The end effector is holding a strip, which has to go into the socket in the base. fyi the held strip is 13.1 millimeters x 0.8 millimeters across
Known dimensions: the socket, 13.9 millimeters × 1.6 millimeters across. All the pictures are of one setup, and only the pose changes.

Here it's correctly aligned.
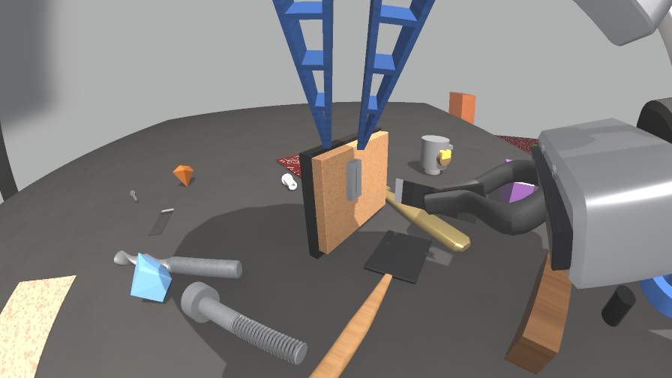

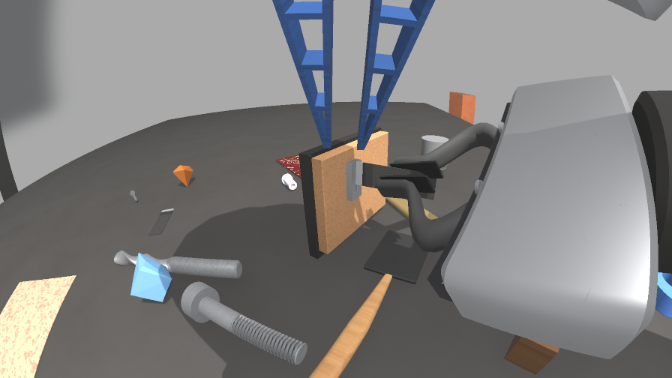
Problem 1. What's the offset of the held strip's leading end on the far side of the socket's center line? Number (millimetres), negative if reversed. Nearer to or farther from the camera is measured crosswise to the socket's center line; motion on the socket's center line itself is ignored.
-3.1
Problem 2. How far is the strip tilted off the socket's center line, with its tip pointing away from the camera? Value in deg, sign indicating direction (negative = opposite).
-5
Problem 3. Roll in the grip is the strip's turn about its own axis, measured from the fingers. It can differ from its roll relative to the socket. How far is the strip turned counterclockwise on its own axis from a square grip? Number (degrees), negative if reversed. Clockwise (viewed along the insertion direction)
-32
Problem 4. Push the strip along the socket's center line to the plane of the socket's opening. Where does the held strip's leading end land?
[355, 172]

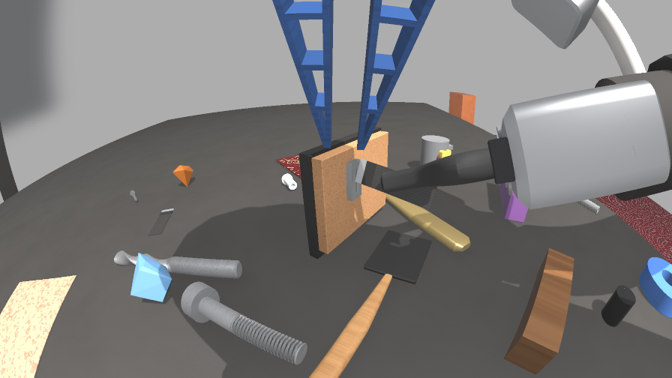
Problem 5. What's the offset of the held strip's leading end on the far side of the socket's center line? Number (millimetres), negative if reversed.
-2.7
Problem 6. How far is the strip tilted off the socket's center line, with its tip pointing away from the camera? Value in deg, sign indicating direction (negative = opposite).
-3
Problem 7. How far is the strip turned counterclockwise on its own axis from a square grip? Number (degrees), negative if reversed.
0
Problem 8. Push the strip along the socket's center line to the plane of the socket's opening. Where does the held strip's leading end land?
[356, 169]

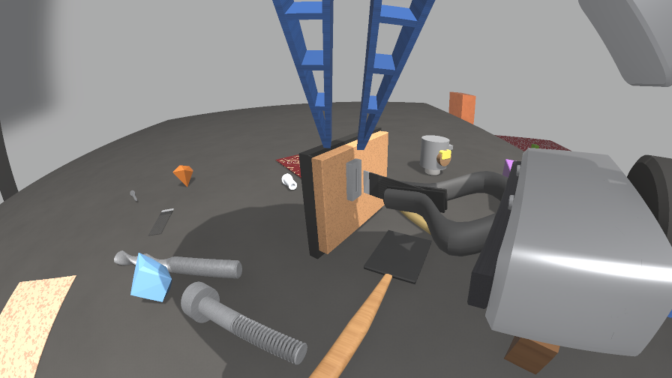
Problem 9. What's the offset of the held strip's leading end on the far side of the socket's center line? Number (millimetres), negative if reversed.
-2.2
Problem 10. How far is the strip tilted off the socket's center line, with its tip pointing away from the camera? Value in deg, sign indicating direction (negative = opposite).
8
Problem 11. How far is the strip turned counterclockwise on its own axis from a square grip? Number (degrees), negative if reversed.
1
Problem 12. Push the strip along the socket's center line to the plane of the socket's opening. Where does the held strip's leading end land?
[355, 179]

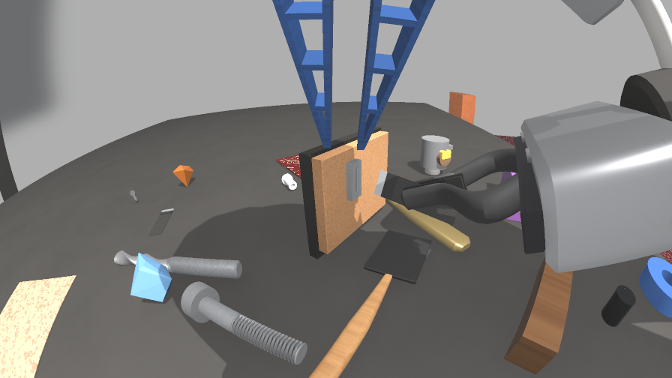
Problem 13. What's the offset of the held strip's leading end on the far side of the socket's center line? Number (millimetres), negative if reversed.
-3.8
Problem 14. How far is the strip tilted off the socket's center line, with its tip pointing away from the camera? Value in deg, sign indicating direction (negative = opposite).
-3
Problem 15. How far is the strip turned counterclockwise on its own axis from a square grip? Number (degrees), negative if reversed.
-17
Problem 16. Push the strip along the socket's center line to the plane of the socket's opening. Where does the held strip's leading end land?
[354, 176]

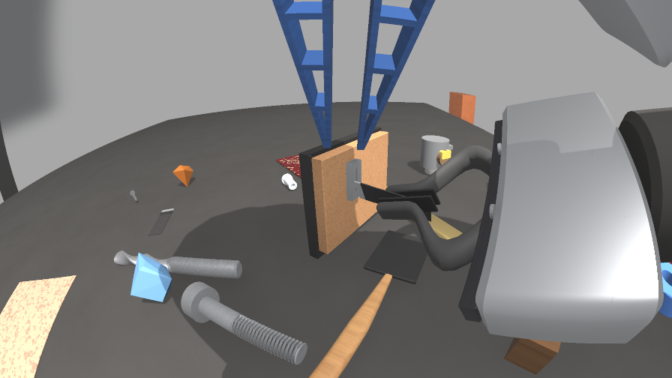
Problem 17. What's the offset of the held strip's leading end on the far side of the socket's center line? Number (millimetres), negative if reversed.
-0.3
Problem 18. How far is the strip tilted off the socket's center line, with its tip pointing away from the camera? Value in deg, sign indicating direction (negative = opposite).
4
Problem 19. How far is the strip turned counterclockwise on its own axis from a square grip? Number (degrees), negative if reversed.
0
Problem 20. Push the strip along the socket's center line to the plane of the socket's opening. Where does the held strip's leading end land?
[354, 188]

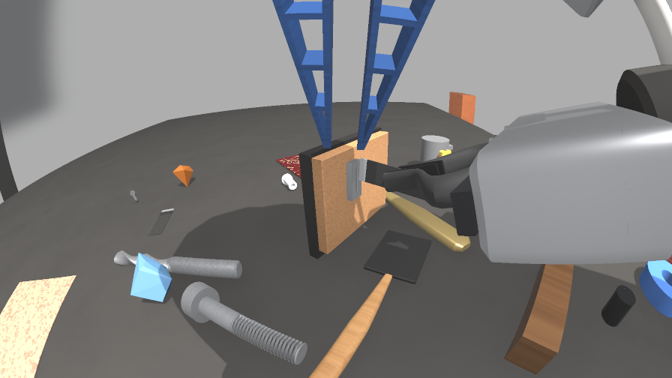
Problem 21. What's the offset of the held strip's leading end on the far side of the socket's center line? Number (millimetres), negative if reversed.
-3.3
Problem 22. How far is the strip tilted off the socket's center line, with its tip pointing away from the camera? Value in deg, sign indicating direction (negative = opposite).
-7
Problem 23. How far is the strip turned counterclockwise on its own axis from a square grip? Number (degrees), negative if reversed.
-1
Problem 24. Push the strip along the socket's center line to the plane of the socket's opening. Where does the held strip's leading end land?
[356, 168]

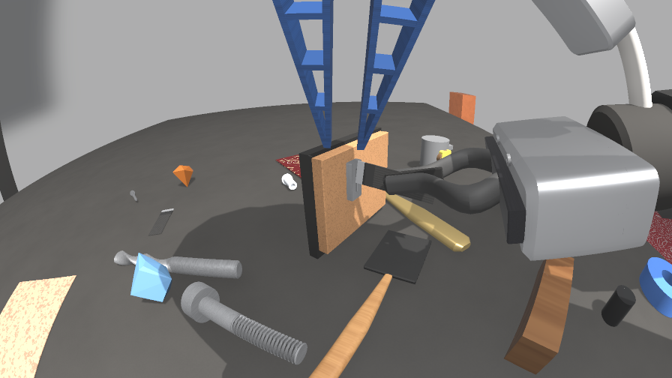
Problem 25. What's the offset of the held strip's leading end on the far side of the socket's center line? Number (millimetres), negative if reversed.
-4.0
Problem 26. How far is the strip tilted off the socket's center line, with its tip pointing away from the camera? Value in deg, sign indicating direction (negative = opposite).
-12
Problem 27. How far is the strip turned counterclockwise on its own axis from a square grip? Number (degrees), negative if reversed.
0
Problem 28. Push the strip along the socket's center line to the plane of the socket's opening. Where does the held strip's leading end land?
[355, 171]
